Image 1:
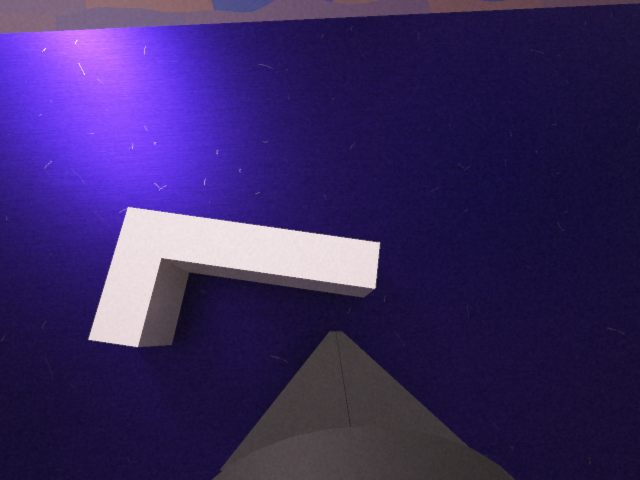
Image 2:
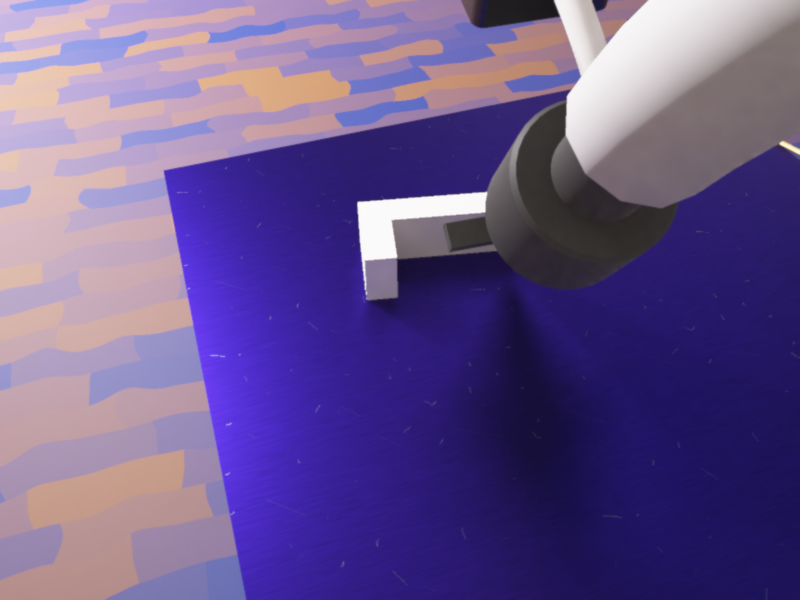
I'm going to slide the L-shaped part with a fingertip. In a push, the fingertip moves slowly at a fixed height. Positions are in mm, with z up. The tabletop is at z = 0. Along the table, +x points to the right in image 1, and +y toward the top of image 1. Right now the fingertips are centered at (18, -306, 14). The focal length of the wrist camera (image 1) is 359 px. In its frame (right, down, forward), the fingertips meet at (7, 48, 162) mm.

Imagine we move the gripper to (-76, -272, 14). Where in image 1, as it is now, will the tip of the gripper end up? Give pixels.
(133, 272)

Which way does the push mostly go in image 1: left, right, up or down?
left

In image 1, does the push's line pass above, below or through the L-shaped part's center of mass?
Below it

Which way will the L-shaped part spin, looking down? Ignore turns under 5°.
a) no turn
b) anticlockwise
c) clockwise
c

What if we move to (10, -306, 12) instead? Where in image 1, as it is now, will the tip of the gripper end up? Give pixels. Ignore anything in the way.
(316, 347)
